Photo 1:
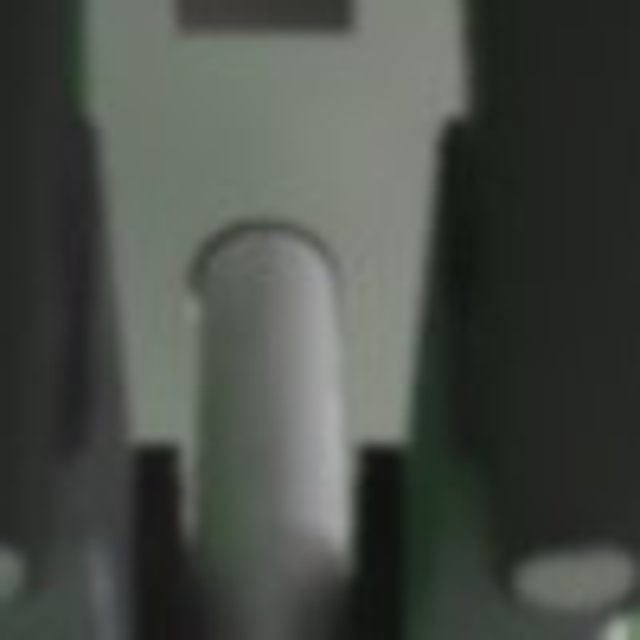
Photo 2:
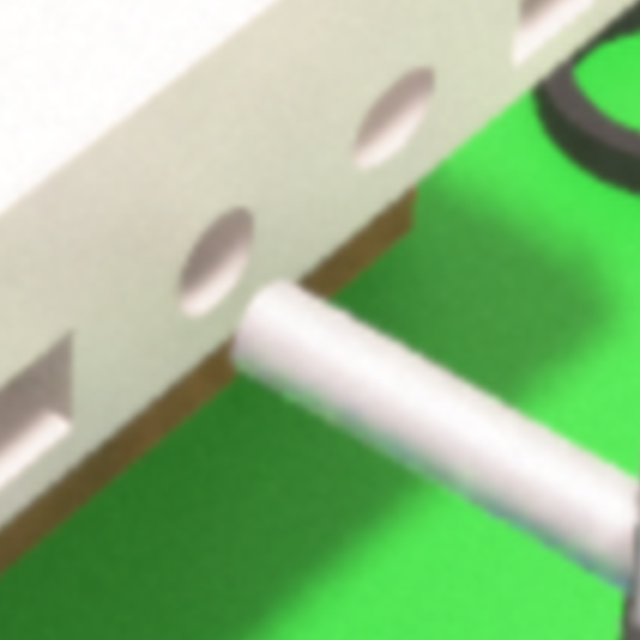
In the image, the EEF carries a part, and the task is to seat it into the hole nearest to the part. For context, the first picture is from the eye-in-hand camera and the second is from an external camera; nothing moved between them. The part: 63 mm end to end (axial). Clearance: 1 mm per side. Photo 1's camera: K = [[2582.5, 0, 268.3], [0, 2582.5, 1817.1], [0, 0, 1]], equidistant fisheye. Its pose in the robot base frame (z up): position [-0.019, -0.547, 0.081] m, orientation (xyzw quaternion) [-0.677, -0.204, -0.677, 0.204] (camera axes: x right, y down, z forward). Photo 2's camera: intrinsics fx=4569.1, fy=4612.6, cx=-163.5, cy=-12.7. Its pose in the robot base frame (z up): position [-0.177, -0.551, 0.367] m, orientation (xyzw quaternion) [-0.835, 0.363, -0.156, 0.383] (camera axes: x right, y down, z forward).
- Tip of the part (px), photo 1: (265, 286)
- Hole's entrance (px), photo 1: (263, 287)
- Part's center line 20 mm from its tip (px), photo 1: (266, 419)
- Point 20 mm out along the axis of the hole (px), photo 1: (262, 402)
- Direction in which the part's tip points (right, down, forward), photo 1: [0.00, -0.86, 0.52]
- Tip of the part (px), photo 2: (262, 325)
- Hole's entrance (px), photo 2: (216, 260)
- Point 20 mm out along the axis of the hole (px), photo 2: (393, 370)
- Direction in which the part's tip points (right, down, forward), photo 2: [-0.75, -0.42, 0.51]
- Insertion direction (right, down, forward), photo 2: [-0.73, -0.44, 0.53]
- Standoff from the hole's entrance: 8.2 mm
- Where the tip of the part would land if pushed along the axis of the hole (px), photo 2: (190, 280)
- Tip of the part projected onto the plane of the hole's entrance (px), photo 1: (266, 242)

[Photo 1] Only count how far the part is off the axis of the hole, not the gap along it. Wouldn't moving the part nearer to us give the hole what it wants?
No

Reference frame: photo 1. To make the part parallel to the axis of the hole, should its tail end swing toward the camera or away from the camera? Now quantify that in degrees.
2.4° toward

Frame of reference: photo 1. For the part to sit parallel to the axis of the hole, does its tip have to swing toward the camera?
No
